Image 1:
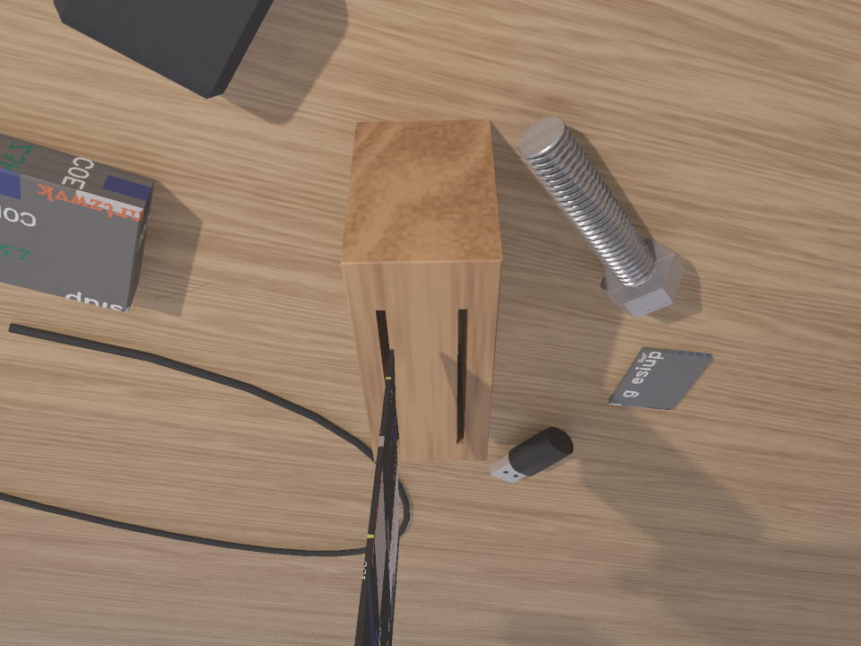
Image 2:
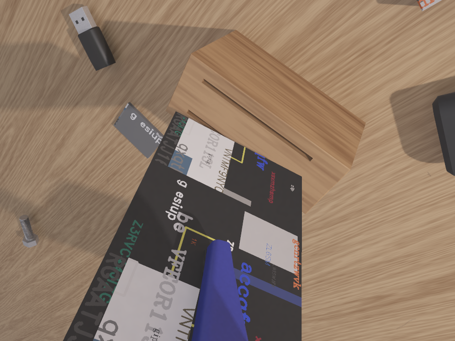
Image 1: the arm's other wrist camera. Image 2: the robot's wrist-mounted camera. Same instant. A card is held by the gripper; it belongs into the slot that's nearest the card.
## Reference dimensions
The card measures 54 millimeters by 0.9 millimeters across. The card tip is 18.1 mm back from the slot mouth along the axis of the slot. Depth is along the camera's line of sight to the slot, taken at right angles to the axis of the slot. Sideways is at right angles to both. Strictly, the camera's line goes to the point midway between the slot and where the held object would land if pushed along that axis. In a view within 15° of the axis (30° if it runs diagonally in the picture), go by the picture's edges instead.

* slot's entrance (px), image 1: (389,386)
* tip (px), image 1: (395,449)
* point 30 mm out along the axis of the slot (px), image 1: (384,503)
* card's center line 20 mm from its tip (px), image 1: (388,520)
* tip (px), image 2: (240,145)
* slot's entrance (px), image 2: (256,119)
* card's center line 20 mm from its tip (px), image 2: (233,180)
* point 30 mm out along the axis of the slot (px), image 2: (225,153)
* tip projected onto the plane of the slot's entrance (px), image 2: (257,126)
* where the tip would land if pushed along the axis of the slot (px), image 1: (397,381)

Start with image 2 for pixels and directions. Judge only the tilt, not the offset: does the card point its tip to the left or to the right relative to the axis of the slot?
left

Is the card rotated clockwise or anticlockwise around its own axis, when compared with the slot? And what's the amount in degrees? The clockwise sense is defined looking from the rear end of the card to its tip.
clockwise, 1°

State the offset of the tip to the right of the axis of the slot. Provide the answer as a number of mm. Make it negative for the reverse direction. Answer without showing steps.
2

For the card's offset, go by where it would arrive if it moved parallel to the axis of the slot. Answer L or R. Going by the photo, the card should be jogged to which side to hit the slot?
L

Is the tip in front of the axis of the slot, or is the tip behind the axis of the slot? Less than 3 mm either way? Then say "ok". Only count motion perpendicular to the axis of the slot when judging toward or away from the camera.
ok

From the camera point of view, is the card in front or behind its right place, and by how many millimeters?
Behind, 2 mm
